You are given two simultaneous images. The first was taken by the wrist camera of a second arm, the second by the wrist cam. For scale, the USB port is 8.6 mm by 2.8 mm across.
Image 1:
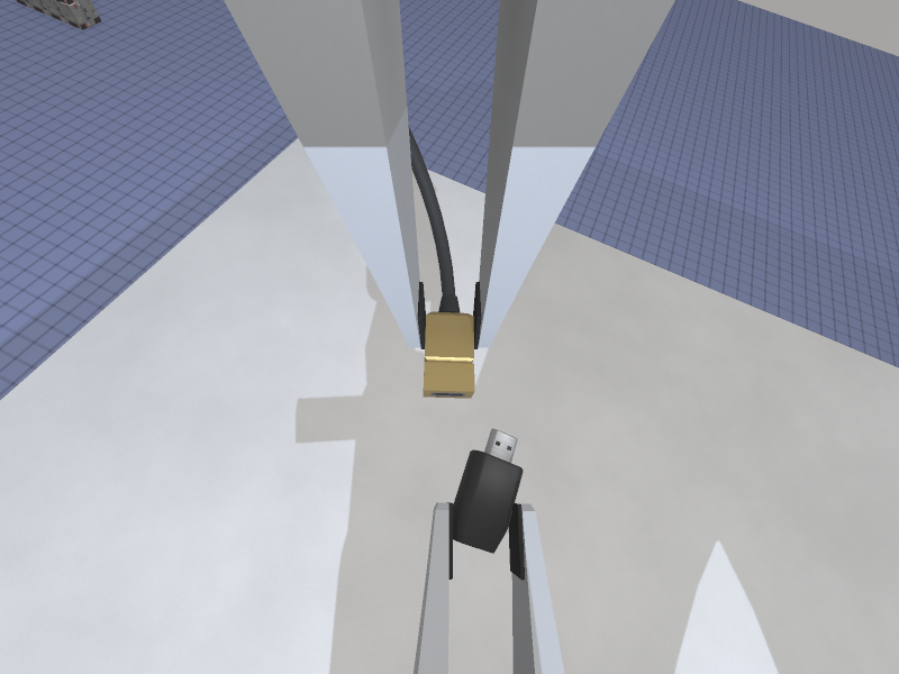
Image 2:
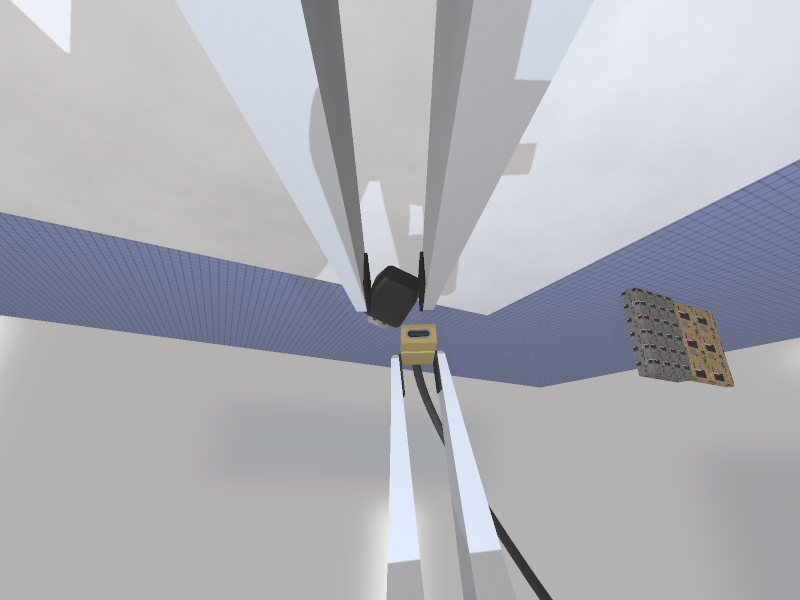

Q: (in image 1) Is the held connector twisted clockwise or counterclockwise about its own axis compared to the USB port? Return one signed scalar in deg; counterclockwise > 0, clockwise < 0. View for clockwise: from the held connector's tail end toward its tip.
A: -21
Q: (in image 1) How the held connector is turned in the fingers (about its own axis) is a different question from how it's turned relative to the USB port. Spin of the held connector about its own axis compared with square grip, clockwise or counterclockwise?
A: clockwise
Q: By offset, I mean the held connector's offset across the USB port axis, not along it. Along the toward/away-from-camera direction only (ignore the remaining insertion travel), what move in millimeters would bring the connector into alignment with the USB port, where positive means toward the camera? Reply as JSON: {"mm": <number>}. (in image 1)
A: {"mm": 1}
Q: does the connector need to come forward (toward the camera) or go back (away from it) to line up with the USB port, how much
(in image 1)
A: forward, 1 mm
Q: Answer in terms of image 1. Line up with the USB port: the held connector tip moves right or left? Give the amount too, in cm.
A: 1.5 cm left
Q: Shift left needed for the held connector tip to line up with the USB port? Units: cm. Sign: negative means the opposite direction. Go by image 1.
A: +1.5
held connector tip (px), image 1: (504,433)
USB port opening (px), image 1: (448,394)
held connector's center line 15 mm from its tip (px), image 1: (488,489)
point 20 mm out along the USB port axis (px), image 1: (447,469)
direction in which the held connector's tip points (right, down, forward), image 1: [0.33, -0.89, 0.33]
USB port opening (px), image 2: (418,333)
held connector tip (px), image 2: (377,323)
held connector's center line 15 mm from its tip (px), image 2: (389,301)
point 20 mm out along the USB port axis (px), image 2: (421,307)
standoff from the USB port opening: 1.1 cm
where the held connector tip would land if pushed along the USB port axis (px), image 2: (379,336)
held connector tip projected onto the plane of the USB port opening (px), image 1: (503,395)
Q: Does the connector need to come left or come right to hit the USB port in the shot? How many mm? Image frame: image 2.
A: Right, 15 mm
